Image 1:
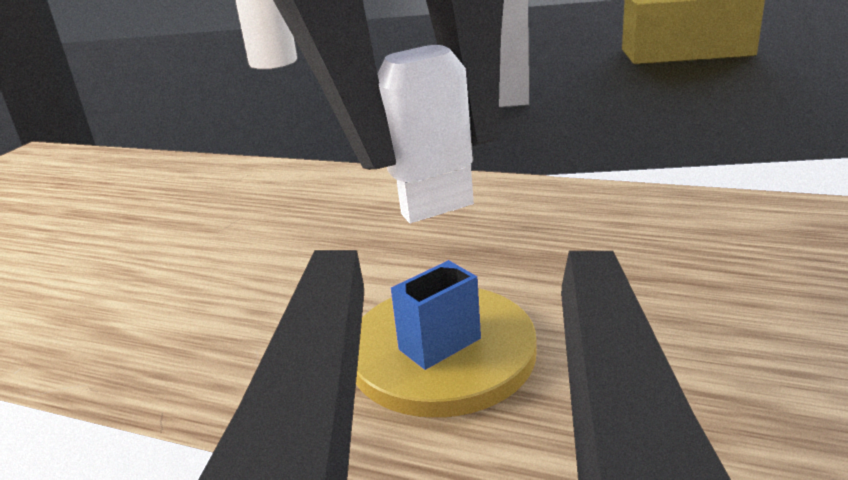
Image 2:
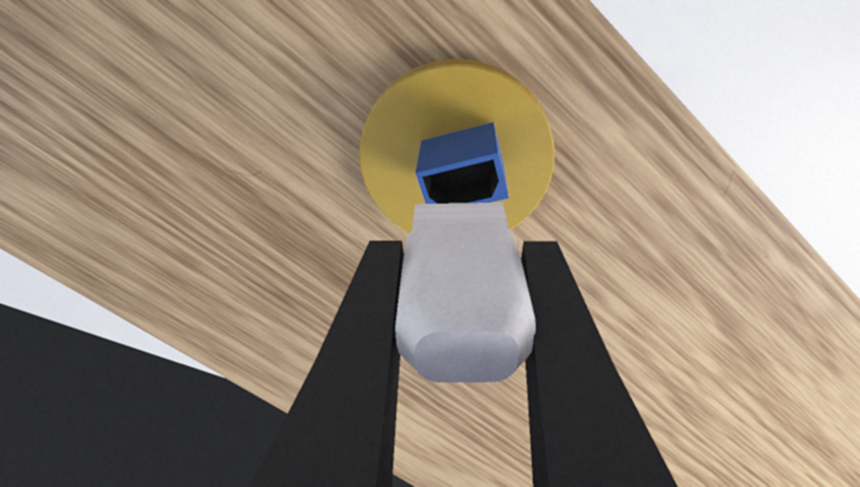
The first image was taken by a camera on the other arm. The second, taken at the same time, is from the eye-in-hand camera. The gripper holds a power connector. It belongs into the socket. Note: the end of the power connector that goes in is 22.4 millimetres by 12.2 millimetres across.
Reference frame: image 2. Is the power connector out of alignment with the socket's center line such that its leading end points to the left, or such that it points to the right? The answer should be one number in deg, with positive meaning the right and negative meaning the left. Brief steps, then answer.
Leading end at (458, 223)
50 mm back along its center line: (466, 357)
If it were straight, that would be at (456, 364)
The difference has a component of 9.7 px to the right
At about 5.55 px/mm, that's 9.7 / 5.55 = 1.7 mm
Its tail end leans asin(1.7 / 50) = 2° that way, so its leading end points to the left
Answer: -2
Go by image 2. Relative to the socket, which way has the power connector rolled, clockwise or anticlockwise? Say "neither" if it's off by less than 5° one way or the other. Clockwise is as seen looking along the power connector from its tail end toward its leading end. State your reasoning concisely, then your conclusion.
Across its leading end, its midline runs from (416, 224) to (501, 223)
Matched to the socket, that would run from (417, 233) to (500, 213)
So it's rolled about 15° clockwise
Answer: clockwise
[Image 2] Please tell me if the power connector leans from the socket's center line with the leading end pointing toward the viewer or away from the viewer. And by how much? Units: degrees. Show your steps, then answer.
If it were straight, the power connector would be seen about 30° from end-on
It's seen about 29° from end-on
Its tail end leans 30 - 29 = 1° toward the viewer, so its leading end points away from the viewer
Answer: away, 1°
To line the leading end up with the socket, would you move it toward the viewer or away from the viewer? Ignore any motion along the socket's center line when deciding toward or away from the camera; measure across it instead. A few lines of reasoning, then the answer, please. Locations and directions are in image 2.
Image 2: leading end at (458, 223), socket at (462, 185)
Image 1: leading end at (434, 206), socket at (434, 281)
Let g be the gap along the axis, d the offset away from image 2's camera, and s the offset to the right in image 2
s ≈ -1.0 mm
In image 2 it looks 9.9 mm out along the axis: 0.44 g + 0.9 d + 0.01 s = 9.9
In image 1 it looks 24.4 mm out along the axis: 0.85 g + 0.5 d - 0.18 s = 24.4
Solving: g = 30.9 mm, d = -4.1 mm
Answer: away
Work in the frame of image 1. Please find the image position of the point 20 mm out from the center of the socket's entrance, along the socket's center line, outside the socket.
(429, 232)
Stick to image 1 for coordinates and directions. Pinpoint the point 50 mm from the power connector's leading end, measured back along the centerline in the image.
(417, 54)
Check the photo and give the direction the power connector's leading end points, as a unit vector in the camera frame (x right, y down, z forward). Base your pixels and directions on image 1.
[0.11, 0.85, 0.52]
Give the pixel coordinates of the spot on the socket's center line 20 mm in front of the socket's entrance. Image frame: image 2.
(462, 217)
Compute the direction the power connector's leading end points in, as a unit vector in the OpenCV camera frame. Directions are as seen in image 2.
[0.01, -0.49, 0.87]
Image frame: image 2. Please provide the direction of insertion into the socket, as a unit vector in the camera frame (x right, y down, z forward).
[0.05, -0.52, 0.85]
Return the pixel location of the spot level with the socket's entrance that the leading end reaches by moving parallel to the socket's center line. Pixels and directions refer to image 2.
(459, 172)
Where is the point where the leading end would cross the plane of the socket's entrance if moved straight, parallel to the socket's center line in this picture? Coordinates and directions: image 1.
(441, 287)
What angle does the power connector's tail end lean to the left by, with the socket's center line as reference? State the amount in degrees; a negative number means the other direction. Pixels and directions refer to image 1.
1
